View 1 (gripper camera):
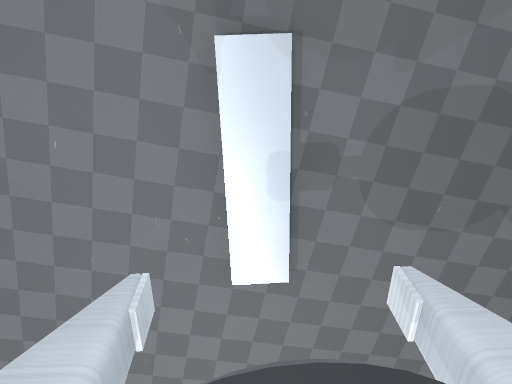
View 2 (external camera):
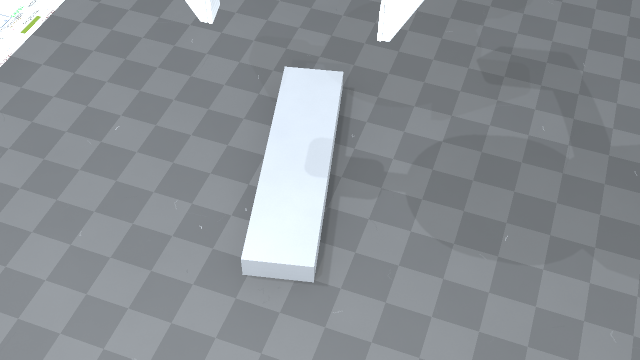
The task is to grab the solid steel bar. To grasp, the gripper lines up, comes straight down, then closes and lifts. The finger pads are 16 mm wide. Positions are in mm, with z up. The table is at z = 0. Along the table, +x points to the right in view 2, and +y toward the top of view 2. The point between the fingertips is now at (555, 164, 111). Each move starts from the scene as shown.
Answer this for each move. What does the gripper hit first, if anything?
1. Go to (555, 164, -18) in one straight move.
The table
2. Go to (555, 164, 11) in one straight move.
Nothing
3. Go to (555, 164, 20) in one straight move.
Nothing
